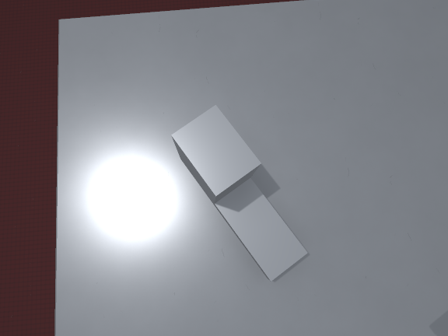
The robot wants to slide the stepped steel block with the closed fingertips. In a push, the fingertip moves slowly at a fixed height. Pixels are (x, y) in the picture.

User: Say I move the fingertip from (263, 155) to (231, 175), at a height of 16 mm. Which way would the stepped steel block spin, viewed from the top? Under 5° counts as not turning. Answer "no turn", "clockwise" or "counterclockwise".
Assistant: no turn
